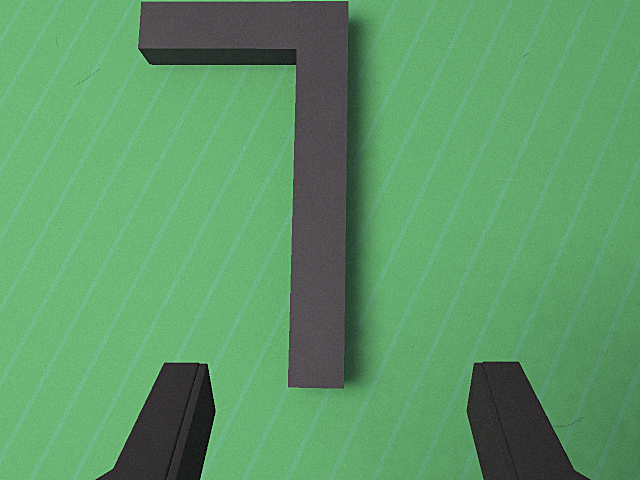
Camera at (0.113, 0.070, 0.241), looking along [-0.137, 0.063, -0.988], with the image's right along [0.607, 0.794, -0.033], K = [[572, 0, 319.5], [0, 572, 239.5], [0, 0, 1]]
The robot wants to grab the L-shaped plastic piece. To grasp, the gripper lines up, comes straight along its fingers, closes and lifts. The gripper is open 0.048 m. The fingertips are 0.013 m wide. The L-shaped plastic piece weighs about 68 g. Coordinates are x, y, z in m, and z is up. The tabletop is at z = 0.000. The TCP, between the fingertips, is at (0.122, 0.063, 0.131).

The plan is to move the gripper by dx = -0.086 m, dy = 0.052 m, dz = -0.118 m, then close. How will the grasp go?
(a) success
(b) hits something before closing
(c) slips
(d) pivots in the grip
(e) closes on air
a

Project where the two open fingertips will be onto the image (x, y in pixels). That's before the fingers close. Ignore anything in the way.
(256, 112) and (371, 110)

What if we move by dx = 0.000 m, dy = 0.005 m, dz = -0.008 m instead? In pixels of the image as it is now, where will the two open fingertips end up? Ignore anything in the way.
(241, 367) and (480, 366)

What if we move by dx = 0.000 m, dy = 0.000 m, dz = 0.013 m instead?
(194, 395) and (487, 395)

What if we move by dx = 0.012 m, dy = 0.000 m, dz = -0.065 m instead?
(282, 395) and (445, 395)

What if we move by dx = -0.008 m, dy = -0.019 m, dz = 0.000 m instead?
(103, 415) and (359, 415)

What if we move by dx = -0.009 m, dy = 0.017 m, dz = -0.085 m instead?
(292, 308) and (434, 307)

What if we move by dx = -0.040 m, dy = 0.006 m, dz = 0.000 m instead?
(120, 204) and (362, 201)

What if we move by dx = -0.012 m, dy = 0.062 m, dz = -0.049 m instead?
(402, 196) and (575, 194)
